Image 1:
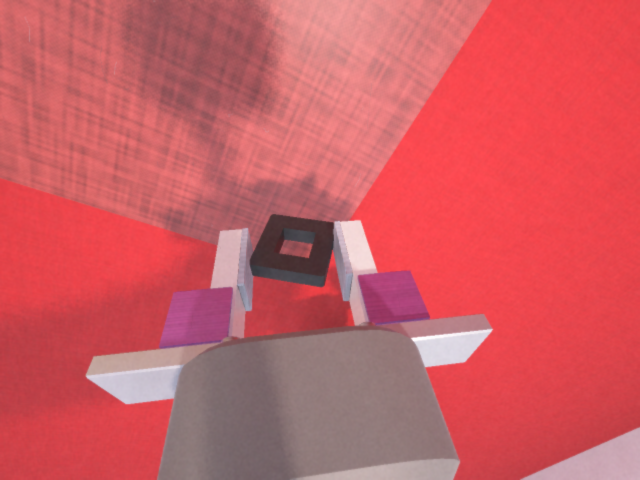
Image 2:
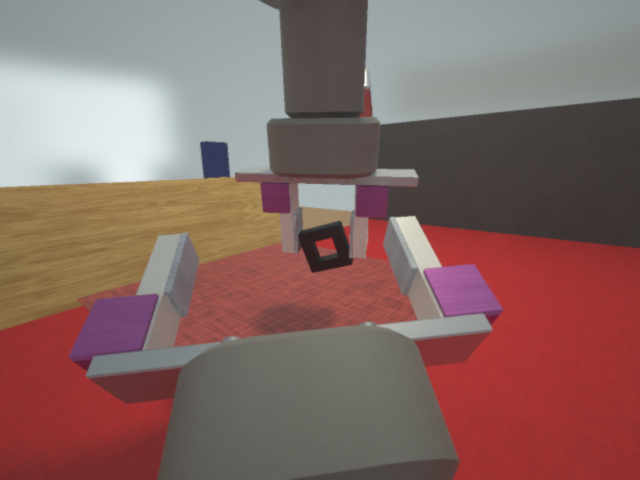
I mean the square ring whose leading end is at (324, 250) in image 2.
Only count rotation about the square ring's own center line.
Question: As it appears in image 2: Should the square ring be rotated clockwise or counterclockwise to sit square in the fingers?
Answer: Clockwise
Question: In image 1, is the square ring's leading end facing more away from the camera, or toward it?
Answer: Away
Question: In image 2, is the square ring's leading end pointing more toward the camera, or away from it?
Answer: Toward
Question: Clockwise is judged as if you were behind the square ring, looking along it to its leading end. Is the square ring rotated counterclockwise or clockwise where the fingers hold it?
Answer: Clockwise
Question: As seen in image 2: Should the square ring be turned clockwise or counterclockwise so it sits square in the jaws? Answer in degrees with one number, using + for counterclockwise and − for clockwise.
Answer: -18
